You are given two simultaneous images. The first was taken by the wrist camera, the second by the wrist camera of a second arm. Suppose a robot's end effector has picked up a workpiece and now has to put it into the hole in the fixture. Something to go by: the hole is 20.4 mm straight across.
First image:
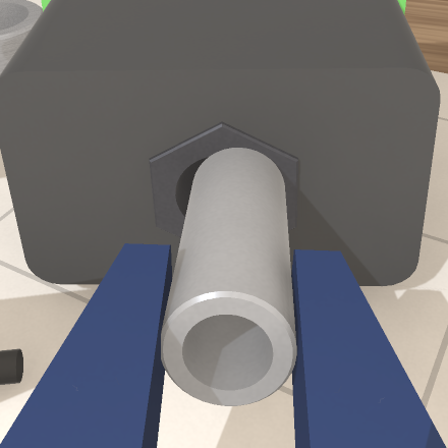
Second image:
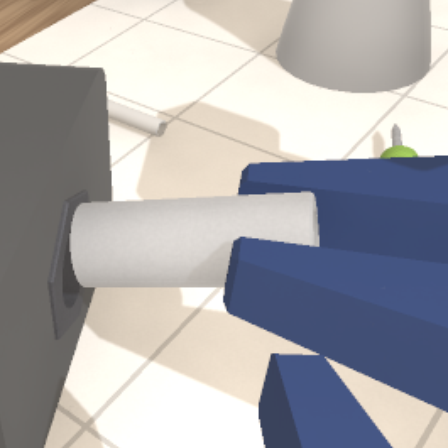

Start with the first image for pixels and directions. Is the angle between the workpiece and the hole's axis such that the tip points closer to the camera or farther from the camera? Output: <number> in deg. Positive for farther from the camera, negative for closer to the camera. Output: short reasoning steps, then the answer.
Tip at (238, 190)
30 mm back along its center line: (232, 275)
If it were straight, that would be at (234, 304)
The difference has a component of 26.2 px closer to the camera
At about 4.52 px/mm, that's 26.2 / 4.52 = 5.8 mm
Its back end leans asin(5.8 / 30) = 11° that way, so its tip points farther from the camera
So: 11
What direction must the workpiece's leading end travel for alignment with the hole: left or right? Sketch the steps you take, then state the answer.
Tip at (238, 190), hole at (224, 195)
Gap along the axis ≈ 2.0 mm
Pushed straight in, it lands at (238, 184)
Its miss has a component of 13.6 px right
Scale that way ≈ 4.89 px/mm
Offset = 13.6 / 4.89 = 2.8 mm
So: left
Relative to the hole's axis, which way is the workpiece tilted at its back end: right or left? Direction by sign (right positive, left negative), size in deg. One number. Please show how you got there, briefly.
Tip at (238, 190)
30 mm back along its center line: (232, 275)
If it were straight, that would be at (234, 304)
The difference has a component of 3.4 px left
At about 6.19 px/mm, that's 3.4 / 6.19 = 0.5 mm
Its back end leans asin(0.5 / 30) = 1° that way, so its tip points right
So: -1
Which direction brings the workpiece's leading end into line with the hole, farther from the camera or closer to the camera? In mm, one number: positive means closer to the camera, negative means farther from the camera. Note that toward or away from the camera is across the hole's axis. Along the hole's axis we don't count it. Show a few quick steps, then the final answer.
The first image: tip at (238, 190), hole at (224, 195)
The second image: tip at (85, 244), hole at (74, 262)
Let g be the gap along the axis, d the offset away from the first image's camera, and s the offset to the right in the first image
s ≈ 2.8 mm
In the first image it looks -1.2 mm out along the axis: 0.62 g + 0.79 d - 0.01 s = -1.2
In the second image it looks 1.9 mm out along the axis: 0.97 g + 0.15 d + 0.17 s = 1.9
Solving: g = 1.9 mm, d = -3.0 mm
So: -3.0
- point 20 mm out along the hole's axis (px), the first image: (220, 265)
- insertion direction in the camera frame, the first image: [0.04, -0.48, 0.88]
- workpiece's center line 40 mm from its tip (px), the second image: (272, 240)
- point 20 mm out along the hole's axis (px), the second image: (165, 274)
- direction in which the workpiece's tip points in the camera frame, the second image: [-0.93, 0.06, 0.37]
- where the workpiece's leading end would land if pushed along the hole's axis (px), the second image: (77, 243)
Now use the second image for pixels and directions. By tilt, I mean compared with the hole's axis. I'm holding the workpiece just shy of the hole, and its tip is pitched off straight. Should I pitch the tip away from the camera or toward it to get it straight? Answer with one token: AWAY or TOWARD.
TOWARD
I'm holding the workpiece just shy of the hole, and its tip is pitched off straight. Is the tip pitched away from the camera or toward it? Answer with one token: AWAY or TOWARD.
AWAY
